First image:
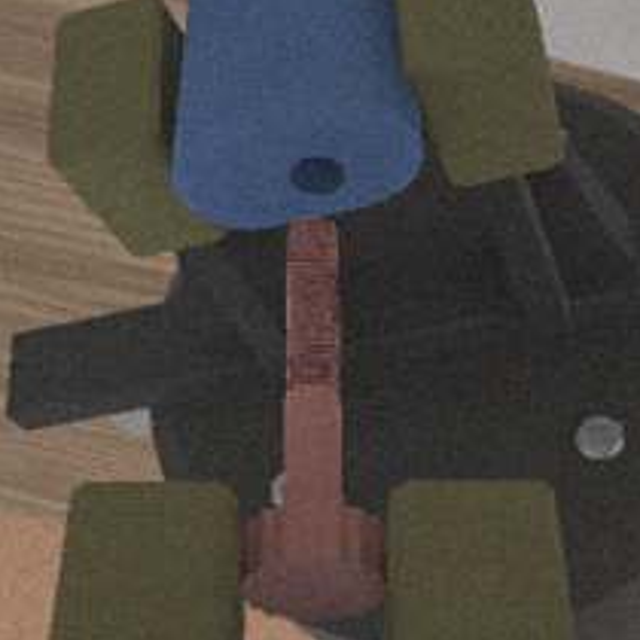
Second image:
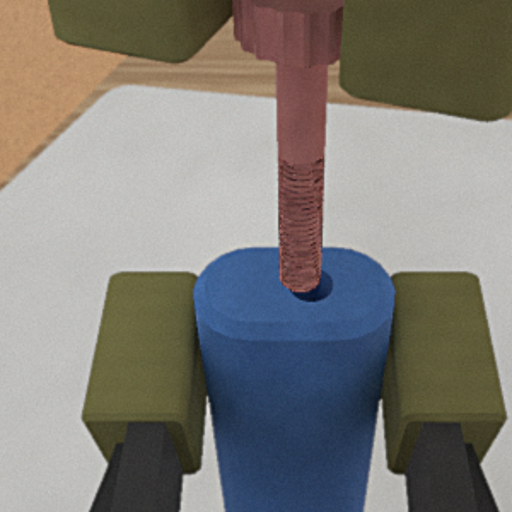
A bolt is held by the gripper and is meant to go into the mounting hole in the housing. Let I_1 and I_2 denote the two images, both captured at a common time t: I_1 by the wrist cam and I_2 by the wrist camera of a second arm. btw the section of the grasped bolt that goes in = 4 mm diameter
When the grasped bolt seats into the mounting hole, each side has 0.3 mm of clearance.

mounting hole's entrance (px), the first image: [317, 176]
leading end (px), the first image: [312, 232]
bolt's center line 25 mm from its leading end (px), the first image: [313, 520]
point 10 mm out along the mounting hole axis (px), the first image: [317, 275]
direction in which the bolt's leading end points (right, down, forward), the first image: [-0.02, -0.78, 0.62]
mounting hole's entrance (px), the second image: [311, 284]
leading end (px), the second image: [300, 276]
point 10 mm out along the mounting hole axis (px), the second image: [312, 212]
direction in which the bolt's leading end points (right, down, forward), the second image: [0.00, 0.76, 0.65]
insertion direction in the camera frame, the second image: [0.00, 0.76, 0.65]
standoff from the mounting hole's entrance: 4 mm
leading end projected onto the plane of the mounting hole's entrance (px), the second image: [299, 302]
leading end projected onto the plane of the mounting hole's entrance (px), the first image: [312, 197]
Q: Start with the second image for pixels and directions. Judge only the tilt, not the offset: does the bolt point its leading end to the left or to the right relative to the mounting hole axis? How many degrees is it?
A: 0.0 deg
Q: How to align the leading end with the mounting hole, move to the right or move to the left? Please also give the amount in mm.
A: right, 1 mm
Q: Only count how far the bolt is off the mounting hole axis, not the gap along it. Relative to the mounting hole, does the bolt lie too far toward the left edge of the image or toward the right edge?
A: It lies too far toward the left edge.
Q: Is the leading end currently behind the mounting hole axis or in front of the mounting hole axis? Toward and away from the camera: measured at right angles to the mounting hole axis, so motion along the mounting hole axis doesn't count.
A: in front
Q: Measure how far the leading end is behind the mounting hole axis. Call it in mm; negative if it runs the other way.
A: -2
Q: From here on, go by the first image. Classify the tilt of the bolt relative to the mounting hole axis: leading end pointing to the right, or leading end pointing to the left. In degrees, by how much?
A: 0.0 deg
